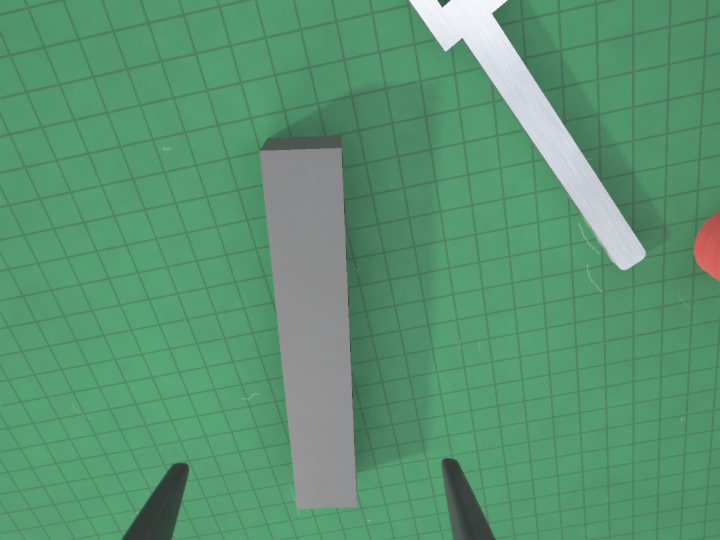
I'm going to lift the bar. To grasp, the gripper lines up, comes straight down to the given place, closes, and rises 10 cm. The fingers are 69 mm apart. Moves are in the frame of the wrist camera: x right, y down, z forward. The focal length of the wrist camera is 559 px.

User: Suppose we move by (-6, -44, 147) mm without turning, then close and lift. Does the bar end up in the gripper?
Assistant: Yes.

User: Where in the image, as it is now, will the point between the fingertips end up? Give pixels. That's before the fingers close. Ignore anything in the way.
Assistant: (326, 286)
